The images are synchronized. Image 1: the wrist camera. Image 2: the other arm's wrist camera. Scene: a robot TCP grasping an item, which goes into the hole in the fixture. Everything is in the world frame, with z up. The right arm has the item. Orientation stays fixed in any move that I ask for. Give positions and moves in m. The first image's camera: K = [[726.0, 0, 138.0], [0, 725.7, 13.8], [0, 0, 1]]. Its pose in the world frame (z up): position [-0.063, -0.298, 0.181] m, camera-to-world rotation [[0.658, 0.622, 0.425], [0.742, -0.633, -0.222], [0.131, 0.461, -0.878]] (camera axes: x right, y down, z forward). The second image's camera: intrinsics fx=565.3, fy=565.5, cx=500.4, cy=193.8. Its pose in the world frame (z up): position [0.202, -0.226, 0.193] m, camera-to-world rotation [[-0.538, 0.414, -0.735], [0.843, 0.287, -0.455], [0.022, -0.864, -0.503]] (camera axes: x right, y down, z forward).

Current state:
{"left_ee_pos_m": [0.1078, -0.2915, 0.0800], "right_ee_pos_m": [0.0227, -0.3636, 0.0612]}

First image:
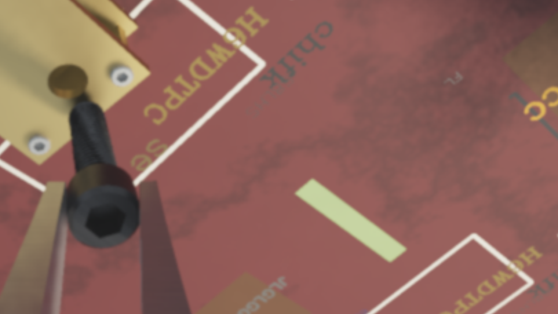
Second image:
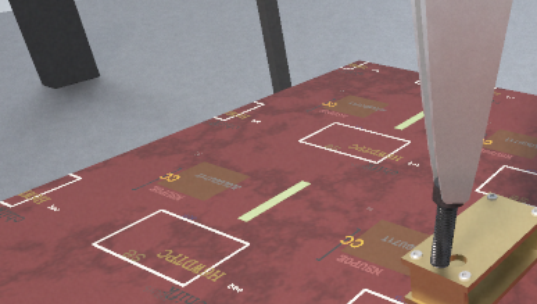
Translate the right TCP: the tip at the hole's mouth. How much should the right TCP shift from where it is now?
[-0.0099, 0.0029, -0.0035]
